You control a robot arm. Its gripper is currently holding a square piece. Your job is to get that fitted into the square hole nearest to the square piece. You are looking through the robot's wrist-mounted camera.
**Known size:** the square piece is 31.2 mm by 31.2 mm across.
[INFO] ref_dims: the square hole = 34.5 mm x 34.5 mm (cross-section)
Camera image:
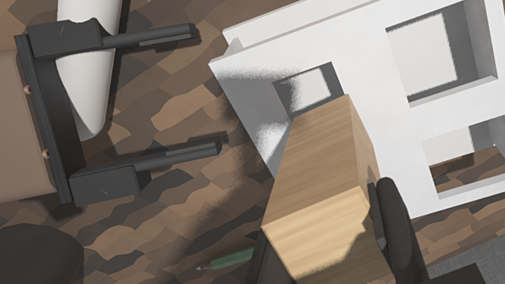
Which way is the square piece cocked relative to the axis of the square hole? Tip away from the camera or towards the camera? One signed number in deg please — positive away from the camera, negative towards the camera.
12

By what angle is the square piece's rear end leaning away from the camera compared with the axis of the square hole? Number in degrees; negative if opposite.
-12

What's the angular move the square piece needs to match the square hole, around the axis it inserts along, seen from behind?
5 degrees clockwise

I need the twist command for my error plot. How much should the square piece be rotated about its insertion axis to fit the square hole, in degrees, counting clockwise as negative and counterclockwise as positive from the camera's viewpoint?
-5°

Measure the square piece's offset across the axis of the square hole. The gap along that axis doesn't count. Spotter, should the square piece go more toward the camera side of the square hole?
Yes

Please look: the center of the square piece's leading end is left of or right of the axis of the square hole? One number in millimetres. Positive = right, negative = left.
11.1

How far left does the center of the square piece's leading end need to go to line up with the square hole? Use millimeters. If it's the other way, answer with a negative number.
11.1
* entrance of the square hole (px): [312, 100]
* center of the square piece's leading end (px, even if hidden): [333, 130]
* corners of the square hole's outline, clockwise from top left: [268, 83], [331, 61], [353, 115], [294, 135]
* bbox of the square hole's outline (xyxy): [268, 61, 353, 135]
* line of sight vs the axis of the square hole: 29 degrees
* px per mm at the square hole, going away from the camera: 1.7
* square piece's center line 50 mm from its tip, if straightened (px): [338, 198]
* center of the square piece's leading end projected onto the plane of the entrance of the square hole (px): [333, 122]
